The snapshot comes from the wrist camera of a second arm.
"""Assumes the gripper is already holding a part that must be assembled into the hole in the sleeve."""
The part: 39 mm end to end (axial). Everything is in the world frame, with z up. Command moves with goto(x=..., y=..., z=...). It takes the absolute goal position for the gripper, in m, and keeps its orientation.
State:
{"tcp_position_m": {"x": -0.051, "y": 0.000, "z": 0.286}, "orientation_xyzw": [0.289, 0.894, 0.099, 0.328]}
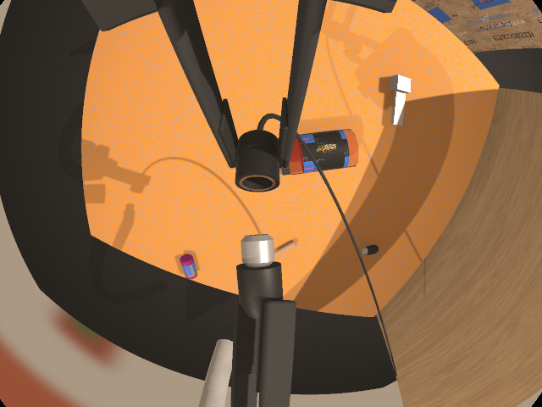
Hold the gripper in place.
goto(x=-0.051, y=0.000, z=0.286)
